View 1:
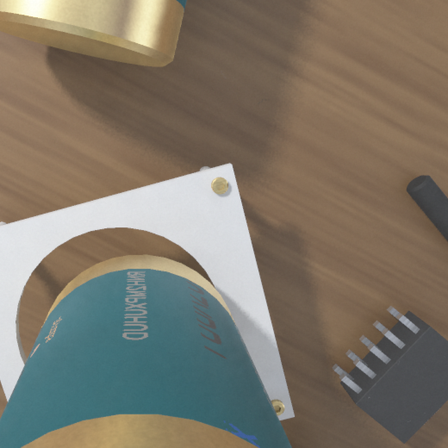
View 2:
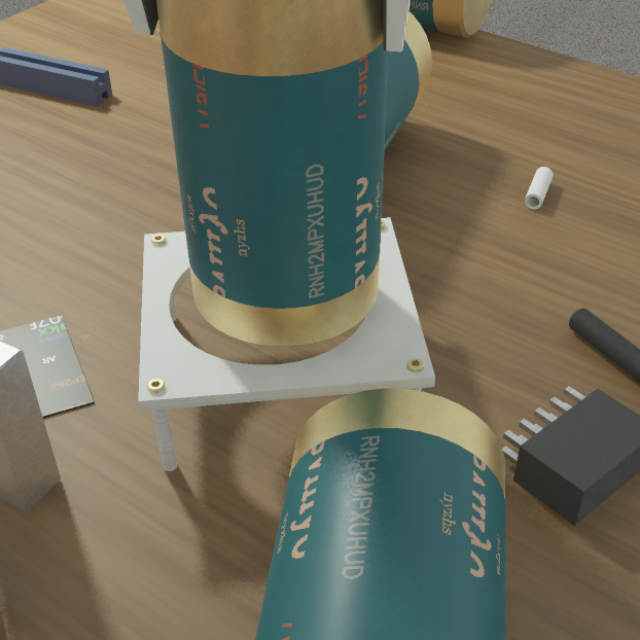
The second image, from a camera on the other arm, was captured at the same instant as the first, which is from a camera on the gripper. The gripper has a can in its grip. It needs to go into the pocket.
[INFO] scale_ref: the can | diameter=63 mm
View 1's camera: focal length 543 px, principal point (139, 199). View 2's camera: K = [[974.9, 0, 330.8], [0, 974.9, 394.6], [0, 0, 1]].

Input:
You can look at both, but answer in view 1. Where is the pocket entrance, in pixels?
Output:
(119, 329)
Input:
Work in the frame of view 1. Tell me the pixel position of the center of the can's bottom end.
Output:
(139, 346)
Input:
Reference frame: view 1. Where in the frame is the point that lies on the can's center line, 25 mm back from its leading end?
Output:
(139, 384)
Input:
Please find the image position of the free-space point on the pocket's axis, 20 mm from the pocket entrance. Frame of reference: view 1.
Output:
(117, 355)
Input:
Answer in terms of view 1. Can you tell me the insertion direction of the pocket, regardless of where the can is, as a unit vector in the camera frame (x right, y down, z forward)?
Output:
[0.00, -0.16, 0.99]
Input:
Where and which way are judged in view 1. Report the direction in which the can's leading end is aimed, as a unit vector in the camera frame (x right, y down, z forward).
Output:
[0.00, -0.16, 0.99]
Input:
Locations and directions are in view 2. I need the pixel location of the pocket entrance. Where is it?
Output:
(269, 297)
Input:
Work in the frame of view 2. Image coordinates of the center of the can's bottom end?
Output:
(286, 289)
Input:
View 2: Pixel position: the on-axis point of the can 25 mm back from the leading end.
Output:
(283, 228)
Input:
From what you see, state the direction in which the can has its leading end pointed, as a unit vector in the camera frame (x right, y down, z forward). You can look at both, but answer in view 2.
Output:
[0.00, 0.72, 0.70]
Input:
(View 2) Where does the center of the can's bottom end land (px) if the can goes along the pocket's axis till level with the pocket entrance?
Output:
(286, 305)
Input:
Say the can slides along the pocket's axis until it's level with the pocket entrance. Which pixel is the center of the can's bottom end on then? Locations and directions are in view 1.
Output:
(139, 338)
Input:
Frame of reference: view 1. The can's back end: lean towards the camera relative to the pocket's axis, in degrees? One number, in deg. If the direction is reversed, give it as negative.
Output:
0
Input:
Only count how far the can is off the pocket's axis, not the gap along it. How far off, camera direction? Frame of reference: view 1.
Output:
3.0 mm too far from the camera.
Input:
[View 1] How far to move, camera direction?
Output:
3.0 mm toward the camera.
